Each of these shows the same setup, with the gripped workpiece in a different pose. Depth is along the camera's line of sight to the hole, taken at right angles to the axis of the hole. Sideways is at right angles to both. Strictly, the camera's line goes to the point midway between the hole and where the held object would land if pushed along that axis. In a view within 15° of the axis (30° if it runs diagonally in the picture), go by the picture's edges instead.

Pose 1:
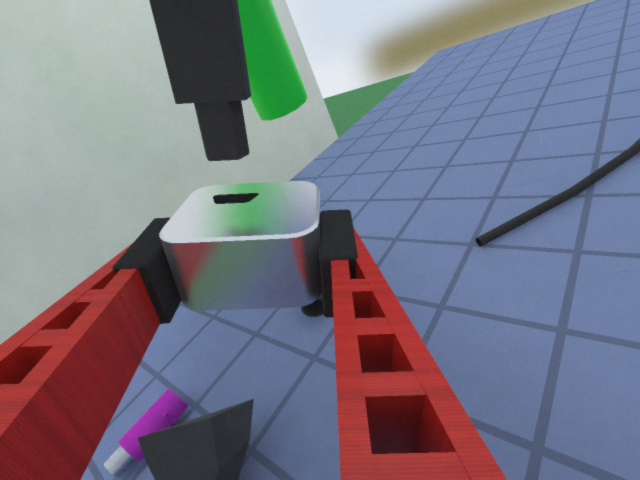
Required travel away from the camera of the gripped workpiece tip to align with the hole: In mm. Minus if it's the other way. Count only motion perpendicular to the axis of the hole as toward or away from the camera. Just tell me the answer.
0.0
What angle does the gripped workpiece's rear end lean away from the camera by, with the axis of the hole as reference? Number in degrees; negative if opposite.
0
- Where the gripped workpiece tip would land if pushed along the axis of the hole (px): (234, 198)
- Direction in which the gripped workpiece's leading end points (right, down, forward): [0.05, 0.86, 0.51]
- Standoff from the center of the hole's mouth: 10.6 mm

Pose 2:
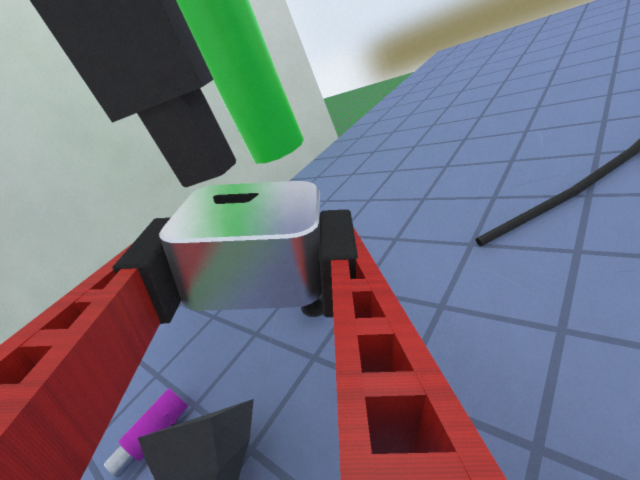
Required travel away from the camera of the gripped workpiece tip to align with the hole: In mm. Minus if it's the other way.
23.9
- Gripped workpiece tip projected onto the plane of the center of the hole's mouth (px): (223, 248)
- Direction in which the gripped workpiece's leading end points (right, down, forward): [0.32, 0.78, 0.53]
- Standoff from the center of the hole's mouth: 14.6 mm

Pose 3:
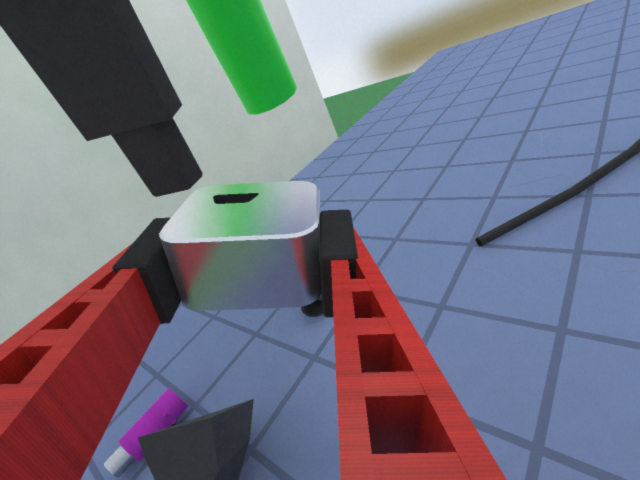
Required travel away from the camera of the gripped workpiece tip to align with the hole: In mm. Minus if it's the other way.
15.9
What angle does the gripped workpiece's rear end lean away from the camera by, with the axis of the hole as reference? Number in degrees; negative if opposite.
-7
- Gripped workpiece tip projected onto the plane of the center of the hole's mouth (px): (189, 236)
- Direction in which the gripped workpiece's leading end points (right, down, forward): [0.23, 0.72, 0.65]
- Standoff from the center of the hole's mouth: 11.0 mm

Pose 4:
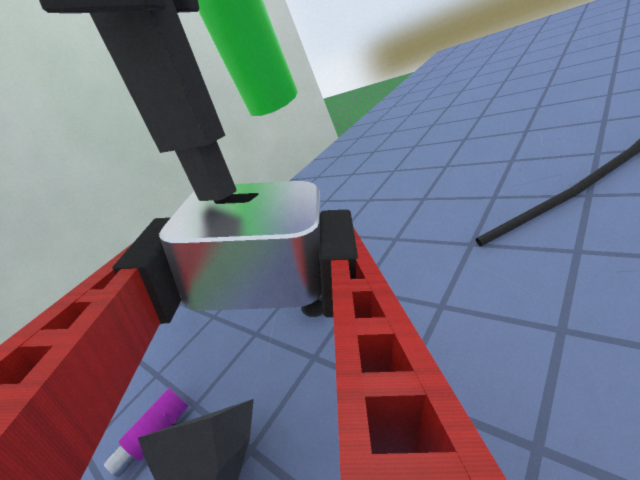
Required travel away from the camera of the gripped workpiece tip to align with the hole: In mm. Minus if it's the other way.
2.6
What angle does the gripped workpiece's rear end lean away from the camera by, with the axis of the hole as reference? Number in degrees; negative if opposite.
4
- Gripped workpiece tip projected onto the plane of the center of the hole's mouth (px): (217, 205)
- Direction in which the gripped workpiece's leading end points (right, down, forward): [0.25, 0.83, 0.49]
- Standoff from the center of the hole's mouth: 2.4 mm

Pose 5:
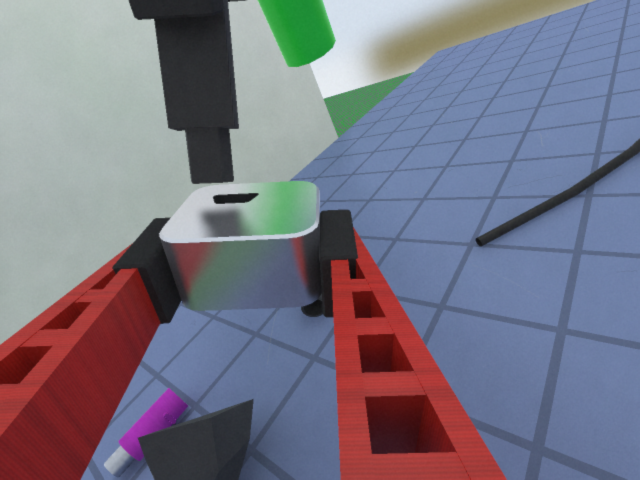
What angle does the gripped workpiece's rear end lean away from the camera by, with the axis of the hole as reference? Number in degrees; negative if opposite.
17
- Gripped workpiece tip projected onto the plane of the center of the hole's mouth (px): (214, 199)
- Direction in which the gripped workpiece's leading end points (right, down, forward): [0.04, 0.98, 0.22]
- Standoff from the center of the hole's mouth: 4.5 mm

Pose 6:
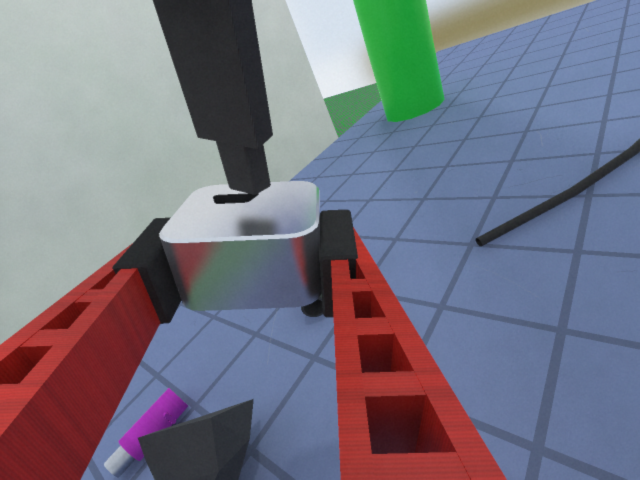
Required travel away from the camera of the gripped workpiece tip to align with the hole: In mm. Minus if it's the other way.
5.0
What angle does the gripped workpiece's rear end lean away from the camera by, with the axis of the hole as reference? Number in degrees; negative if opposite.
-13
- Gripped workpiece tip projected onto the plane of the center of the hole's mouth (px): (250, 204)
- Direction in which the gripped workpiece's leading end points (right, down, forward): [0.05, 0.71, 0.70]
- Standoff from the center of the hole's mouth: 4.5 mm

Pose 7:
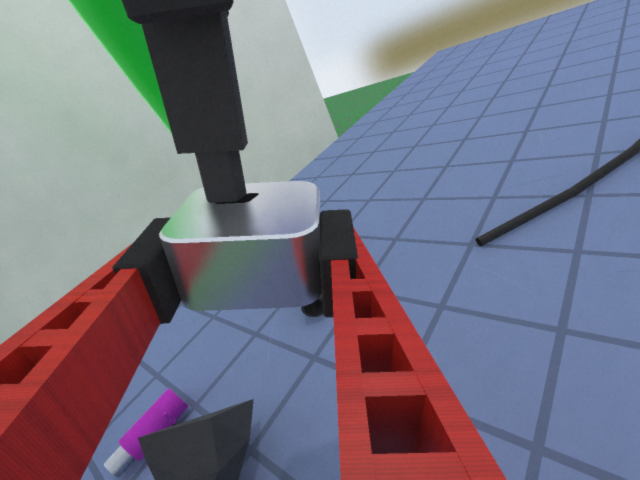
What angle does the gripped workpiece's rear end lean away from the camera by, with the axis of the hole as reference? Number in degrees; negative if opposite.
-1
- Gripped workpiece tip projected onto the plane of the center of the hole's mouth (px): (224, 199)
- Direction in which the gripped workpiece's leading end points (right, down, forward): [0.05, 0.85, 0.53]
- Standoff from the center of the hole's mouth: 0.2 mm
